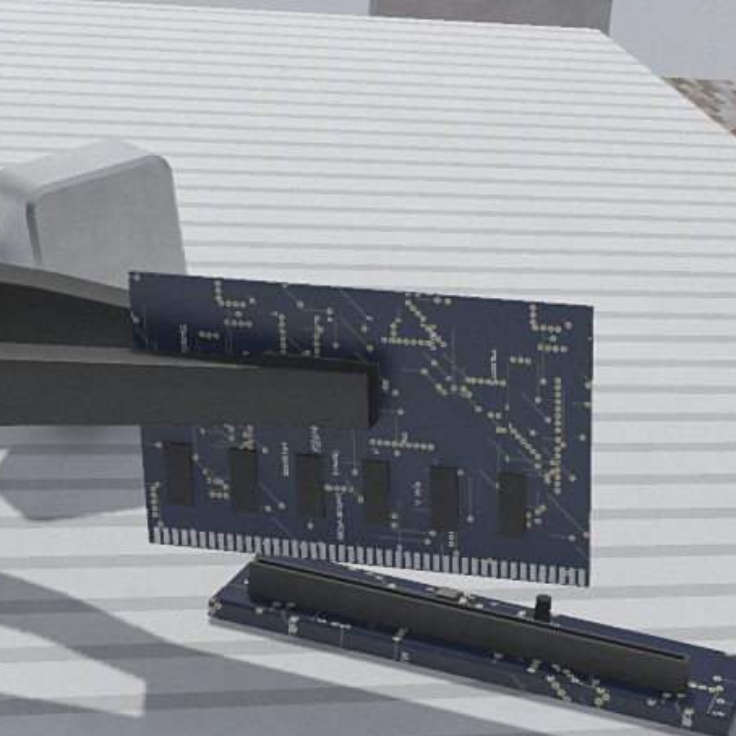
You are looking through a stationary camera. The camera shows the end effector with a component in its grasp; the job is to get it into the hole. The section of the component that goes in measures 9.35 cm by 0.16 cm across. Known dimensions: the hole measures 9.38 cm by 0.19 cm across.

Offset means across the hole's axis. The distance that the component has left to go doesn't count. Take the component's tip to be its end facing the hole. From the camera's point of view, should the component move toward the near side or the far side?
Toward the far side.
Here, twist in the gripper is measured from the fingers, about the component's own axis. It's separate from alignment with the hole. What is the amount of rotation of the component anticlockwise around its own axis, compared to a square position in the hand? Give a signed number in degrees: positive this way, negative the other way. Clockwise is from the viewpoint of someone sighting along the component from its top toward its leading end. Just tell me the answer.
4
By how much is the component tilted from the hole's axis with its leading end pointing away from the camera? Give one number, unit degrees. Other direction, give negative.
0
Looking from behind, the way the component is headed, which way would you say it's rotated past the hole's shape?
Counterclockwise.
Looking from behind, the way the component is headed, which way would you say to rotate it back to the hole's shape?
Clockwise.
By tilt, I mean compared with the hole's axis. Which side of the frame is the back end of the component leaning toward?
Left
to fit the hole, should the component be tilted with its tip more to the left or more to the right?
left
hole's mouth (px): x=466, y=608
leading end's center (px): x=365, y=563
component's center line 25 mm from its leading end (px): x=361, y=451
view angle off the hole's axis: 63°
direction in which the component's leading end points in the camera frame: [-0.01, 0.92, 0.40]
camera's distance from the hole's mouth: 45.0 cm
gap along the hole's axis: 9.5 mm
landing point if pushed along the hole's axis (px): x=362, y=605
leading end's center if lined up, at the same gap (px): x=470, y=567
